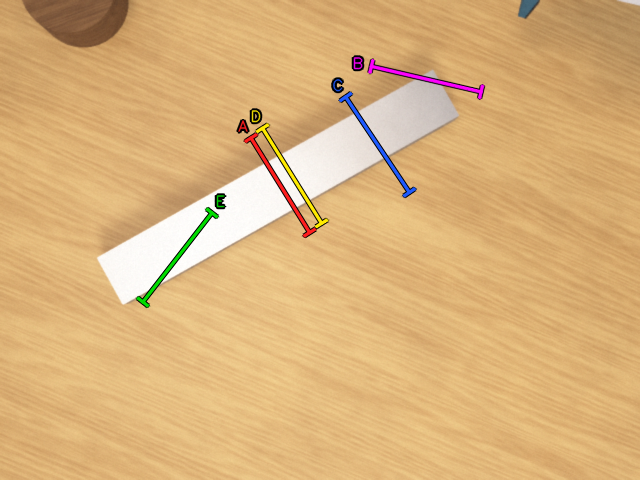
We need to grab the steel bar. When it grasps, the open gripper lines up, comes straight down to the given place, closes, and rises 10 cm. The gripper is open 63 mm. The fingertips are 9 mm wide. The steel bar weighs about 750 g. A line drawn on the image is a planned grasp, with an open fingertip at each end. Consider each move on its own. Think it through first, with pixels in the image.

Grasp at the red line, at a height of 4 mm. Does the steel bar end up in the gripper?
Open fingertips: (251, 137) and (309, 232)
Way in: clear.
The fingers overlap it by 12 mm from their tips.
Width at the pads: 29 mm
Once gripped, the pads press on it head-on.
Weight: about 750 g
Center of mass: (279, 187), 1 mm horizontally from the middle of where it's gripped
The pads can hold that.
Answer: Yes.

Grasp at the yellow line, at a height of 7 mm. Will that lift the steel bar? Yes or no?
Open fingertips: (262, 128) and (321, 223)
Way in: clear.
The fingers overlap it by 9 mm from their tips.
Width at the pads: 29 mm
Once gripped, the pads press on it head-on.
Weight: about 750 g
Center of mass: (279, 187), 9 mm horizontally from the middle of where it's gripped
The pads can hold that.
Answer: Yes
